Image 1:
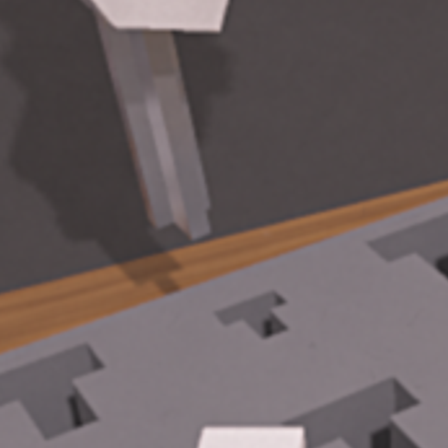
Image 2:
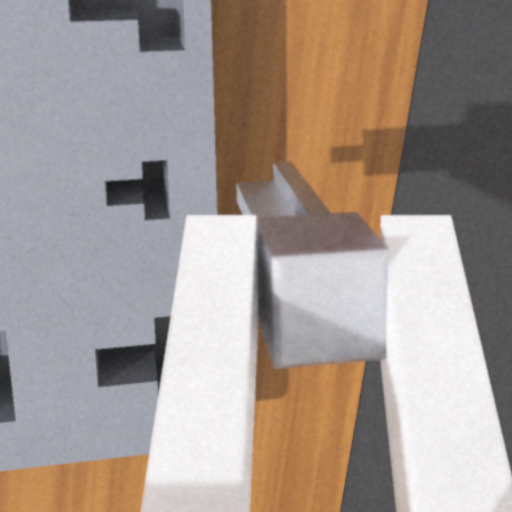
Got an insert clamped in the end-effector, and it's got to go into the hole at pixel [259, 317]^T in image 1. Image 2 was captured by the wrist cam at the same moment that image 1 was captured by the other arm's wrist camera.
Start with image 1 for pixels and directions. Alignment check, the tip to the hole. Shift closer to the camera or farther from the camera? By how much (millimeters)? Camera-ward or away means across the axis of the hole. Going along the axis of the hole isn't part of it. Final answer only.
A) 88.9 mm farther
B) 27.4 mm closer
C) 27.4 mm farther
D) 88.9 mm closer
B
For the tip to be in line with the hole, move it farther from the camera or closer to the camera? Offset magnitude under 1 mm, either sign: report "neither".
Closer
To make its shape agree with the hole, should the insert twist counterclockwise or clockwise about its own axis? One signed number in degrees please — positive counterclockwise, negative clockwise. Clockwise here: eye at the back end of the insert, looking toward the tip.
0
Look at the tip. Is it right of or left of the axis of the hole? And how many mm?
Left, 12.3 mm
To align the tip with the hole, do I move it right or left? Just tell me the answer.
Right
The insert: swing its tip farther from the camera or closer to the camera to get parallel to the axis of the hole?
Closer
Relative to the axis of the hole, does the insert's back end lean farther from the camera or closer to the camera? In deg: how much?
Closer, 3°
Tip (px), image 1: (188, 222)
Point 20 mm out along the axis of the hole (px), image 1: (249, 239)
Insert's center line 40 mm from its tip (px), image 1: (150, 64)
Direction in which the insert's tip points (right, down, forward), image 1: [0.05, 0.74, 0.67]
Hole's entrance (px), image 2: (137, 191)
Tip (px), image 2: (264, 190)
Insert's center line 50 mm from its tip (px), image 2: (300, 254)
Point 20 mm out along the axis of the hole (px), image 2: (140, 219)
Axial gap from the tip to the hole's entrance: 9.5 mm
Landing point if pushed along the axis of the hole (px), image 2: (258, 178)
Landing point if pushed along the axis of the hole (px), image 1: (194, 258)
